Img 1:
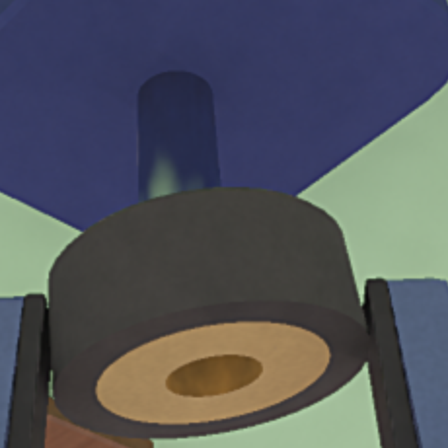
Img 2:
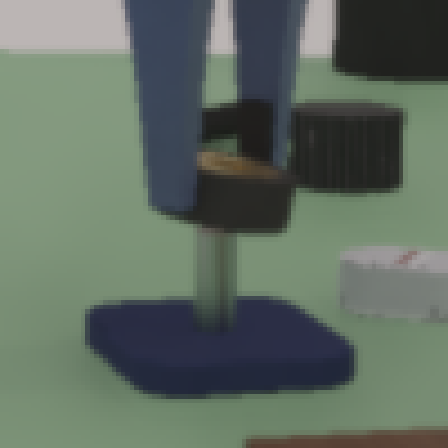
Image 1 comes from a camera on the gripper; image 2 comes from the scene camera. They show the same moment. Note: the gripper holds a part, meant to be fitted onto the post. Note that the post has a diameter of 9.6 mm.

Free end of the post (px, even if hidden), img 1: (182, 245)
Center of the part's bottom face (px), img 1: (197, 263)
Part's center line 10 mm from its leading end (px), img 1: (211, 354)
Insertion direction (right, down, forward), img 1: [-0.07, -0.61, 0.79]
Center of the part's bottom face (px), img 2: (217, 217)
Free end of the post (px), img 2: (216, 231)
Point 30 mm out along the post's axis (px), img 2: (219, 98)
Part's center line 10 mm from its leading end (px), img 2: (226, 174)
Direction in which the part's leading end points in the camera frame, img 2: [-0.19, 0.96, 0.18]
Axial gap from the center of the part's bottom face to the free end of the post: 2.8 mm
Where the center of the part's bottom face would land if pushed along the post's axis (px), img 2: (217, 229)
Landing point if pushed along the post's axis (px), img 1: (195, 241)

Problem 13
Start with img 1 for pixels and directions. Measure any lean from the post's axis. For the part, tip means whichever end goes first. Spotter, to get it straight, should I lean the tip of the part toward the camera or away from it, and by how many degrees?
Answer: Away from the camera, 9°

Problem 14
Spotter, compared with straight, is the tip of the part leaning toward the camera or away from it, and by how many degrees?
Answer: Toward the camera, 9°

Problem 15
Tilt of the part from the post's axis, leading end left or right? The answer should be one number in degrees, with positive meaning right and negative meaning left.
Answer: -5

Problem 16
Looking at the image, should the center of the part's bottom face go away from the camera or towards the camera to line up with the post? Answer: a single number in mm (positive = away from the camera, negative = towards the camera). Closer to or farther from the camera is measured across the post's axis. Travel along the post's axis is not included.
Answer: 0.6

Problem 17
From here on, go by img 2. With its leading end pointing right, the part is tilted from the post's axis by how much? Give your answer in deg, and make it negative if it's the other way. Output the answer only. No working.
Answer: -10

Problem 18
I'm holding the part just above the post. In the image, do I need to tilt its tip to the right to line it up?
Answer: Yes
